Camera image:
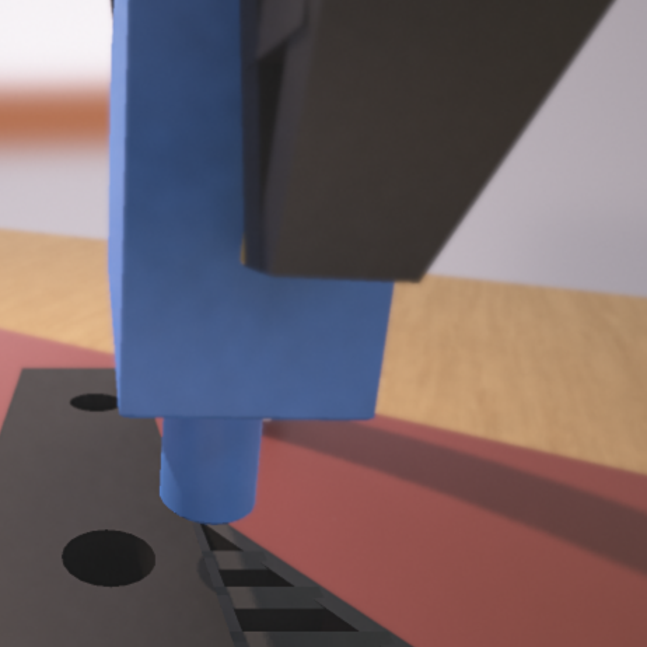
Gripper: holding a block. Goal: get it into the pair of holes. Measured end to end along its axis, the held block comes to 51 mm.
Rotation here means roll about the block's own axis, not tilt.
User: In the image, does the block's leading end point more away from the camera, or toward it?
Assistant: Away
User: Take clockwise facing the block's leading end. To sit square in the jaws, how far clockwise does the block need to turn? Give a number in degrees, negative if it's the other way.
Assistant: 2
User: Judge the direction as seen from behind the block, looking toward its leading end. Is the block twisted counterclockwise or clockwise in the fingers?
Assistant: Clockwise
